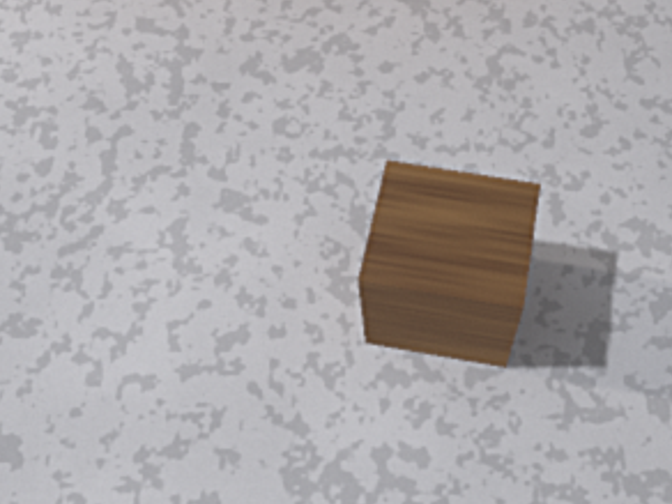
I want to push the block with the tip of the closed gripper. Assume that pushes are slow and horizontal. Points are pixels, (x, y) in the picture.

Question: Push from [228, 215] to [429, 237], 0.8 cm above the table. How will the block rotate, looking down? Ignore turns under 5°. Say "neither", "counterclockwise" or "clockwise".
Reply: clockwise
